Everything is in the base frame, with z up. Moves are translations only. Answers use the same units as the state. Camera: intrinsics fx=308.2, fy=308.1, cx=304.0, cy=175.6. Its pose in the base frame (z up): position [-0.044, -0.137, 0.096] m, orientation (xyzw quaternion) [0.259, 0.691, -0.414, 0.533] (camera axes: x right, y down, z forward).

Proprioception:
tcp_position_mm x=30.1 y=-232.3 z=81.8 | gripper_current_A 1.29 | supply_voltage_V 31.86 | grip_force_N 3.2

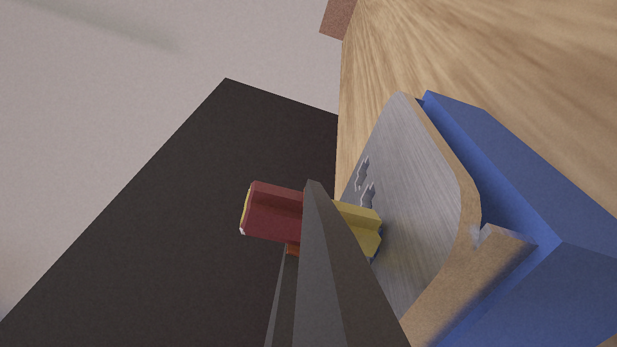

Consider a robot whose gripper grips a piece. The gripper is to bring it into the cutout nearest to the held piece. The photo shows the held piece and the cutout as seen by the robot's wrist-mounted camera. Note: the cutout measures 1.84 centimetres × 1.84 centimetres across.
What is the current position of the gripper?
x=30.1 y=-232.3 z=81.8
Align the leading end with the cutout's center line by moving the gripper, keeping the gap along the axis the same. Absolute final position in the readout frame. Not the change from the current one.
x=35.6 y=-235.0 z=81.8
